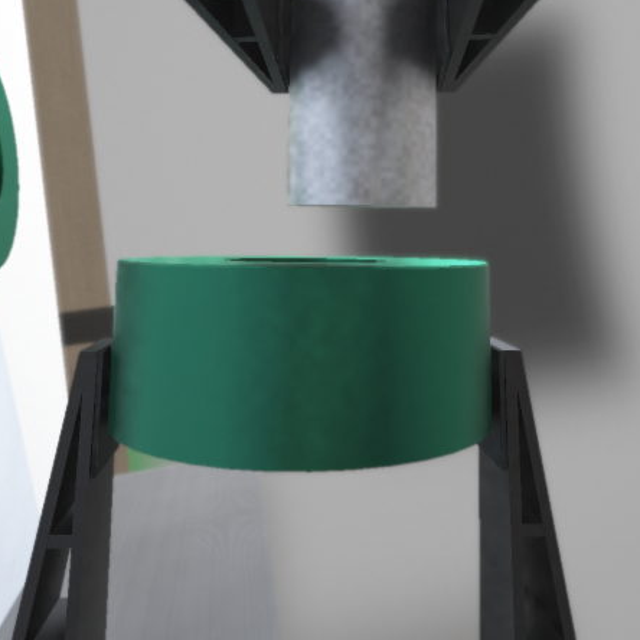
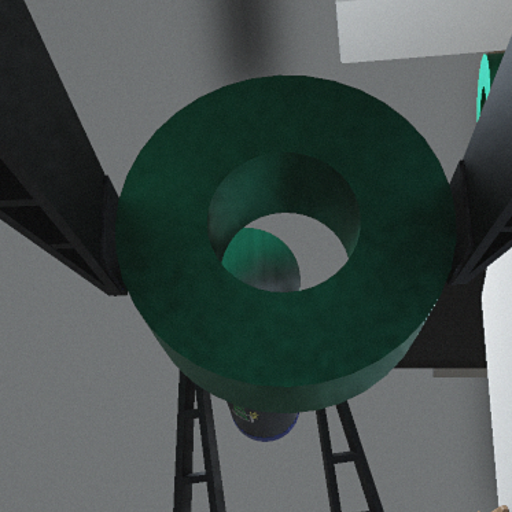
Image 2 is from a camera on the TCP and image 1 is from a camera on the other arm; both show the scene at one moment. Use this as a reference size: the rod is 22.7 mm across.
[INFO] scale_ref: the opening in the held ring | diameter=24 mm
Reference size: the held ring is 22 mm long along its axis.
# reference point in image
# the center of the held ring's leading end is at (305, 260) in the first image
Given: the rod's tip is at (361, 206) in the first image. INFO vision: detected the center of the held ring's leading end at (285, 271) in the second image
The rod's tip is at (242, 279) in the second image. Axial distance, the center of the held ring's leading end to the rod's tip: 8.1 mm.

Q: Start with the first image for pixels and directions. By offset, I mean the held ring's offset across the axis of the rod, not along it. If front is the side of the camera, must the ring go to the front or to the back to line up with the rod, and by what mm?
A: To the back, 3 mm.

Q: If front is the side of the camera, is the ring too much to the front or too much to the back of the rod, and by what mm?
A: Too much to the front, 3 mm.

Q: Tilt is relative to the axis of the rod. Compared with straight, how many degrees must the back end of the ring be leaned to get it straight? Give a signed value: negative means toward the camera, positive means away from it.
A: +2°

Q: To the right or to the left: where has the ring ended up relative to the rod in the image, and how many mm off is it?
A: To the left, 8 mm

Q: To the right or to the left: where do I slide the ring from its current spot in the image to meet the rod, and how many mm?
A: To the right, 8 mm
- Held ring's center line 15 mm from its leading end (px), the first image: (303, 365)
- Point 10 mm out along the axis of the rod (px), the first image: (360, 272)
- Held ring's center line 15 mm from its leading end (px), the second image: (284, 238)
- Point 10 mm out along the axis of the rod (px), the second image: (239, 258)
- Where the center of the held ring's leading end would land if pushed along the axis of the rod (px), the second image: (285, 287)
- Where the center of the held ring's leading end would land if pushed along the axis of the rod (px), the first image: (306, 205)

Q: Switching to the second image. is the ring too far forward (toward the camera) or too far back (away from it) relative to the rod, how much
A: too far forward, 3 mm
